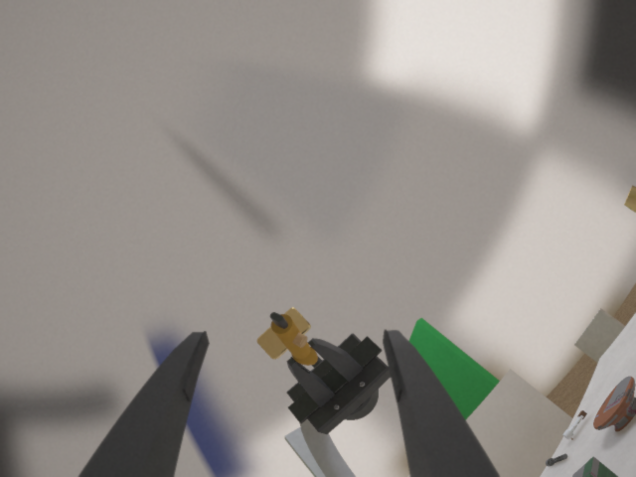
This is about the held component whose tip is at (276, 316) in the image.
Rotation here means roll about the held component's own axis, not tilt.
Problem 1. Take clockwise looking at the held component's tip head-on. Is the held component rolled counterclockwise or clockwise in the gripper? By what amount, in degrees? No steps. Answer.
counterclockwise, 20°
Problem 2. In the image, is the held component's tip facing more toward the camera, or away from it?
toward
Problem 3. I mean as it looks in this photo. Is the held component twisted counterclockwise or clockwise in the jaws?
counterclockwise
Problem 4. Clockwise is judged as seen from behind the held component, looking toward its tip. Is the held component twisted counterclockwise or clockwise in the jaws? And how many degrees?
clockwise, 20°
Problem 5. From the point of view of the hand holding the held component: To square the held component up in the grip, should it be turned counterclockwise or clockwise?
counterclockwise
